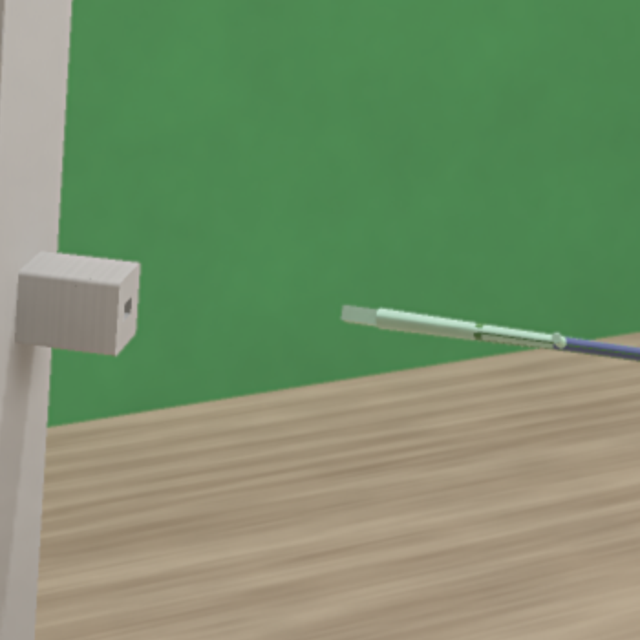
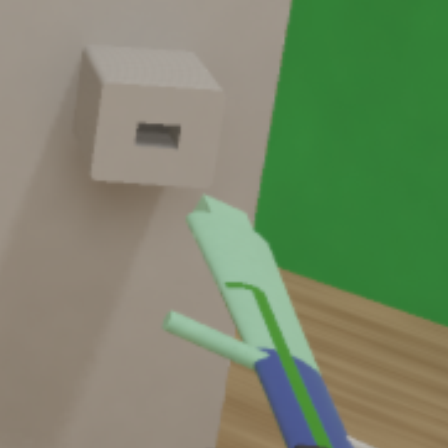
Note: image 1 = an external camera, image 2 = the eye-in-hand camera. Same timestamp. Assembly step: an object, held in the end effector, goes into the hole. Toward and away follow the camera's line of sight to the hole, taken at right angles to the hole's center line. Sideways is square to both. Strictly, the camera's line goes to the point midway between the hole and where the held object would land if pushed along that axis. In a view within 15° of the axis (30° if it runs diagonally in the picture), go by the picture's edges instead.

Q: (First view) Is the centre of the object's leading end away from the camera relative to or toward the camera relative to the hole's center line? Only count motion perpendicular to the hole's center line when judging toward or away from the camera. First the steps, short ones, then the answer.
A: The first view: tip at [344, 313], hole at [127, 308]
The second view: tip at [218, 212], hole at [157, 136]
Let g be the gap along the axis, d the offset away from the first view's camera, and s the offset downward in the first view
s ≈ -2.9 mm
In the first view it looks 28.9 mm out along the axis: 0.98 g + 0.21 d = 28.9
In the second view it looks 7.7 mm out along the axis: 0.36 g + 0.73 d + 0.58 s = 7.7
Solving: g = 29.9 mm, d = -1.9 mm
Answer: Toward
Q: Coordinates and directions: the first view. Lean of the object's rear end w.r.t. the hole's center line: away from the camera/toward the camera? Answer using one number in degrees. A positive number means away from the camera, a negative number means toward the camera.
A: -3
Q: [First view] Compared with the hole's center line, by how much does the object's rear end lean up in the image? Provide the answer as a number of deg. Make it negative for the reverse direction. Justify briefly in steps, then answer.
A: Tip at [344, 313]
30 mm back along its center line: [566, 344]
If it were straight, that would be at [568, 340]
The difference has a component of 4.1 px down in the image
At about 7.64 px/mm, that's 4.1 / 7.64 = 0.5 mm
Its rear end leans asin(0.5 / 30) = 1° that way, so its tip points up in the image
Answer: -1
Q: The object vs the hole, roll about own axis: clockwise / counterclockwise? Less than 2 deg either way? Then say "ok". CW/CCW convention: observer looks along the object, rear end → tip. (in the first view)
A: Clockwise
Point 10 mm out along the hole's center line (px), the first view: [199, 317]
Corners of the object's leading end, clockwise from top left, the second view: [203, 193], [245, 212], [233, 232], [191, 213]
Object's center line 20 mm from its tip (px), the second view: [262, 314]
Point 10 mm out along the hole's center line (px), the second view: [177, 169]
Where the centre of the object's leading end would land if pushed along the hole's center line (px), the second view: [152, 103]
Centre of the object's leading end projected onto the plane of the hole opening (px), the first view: [127, 287]
